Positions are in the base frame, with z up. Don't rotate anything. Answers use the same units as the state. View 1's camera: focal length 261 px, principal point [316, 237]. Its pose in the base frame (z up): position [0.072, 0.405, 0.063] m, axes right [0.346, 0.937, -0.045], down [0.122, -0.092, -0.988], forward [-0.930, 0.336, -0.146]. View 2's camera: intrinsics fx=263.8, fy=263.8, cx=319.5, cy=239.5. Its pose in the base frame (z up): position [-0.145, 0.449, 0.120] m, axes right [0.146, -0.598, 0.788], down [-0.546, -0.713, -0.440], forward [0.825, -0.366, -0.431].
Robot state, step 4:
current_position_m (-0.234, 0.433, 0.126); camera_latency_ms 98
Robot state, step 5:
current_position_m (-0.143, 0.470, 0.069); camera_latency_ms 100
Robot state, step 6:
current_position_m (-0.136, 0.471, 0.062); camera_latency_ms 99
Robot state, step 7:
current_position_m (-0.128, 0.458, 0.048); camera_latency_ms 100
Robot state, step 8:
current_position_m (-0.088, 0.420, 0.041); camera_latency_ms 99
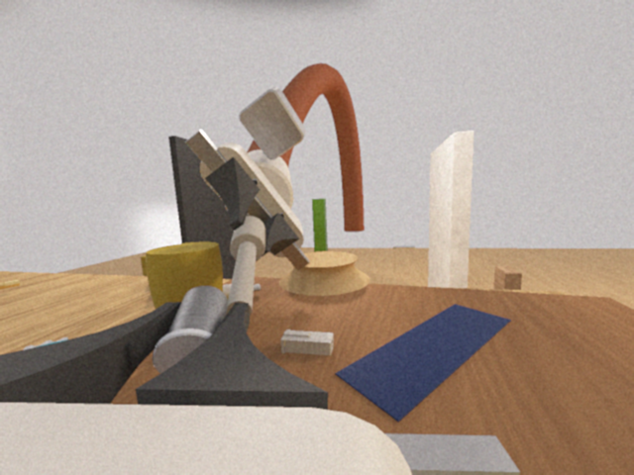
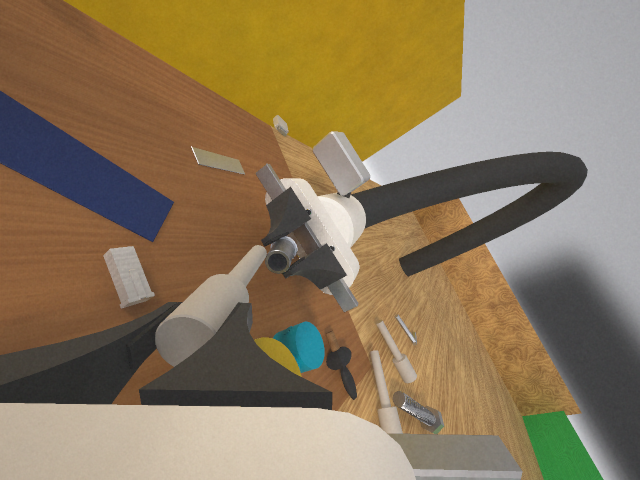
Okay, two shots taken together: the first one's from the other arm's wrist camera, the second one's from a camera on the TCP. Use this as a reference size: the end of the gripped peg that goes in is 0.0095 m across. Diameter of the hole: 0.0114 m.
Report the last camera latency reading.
99 ms
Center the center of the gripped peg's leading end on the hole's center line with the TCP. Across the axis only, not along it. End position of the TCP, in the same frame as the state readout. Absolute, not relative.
(-0.088, 0.409, 0.046)
